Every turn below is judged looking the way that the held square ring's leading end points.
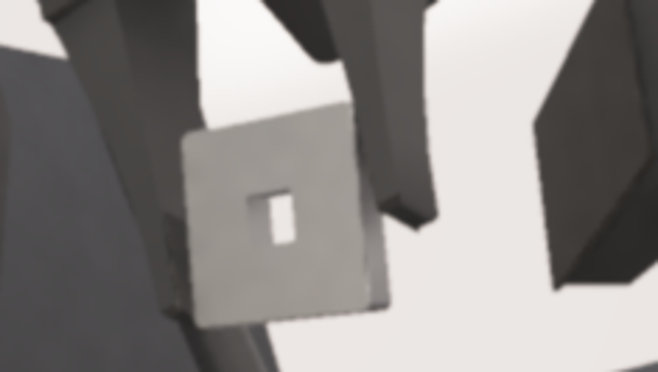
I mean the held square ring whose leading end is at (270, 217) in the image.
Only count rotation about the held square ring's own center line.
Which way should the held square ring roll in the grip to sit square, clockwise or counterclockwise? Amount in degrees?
16° clockwise

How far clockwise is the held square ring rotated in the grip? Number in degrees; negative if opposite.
-16
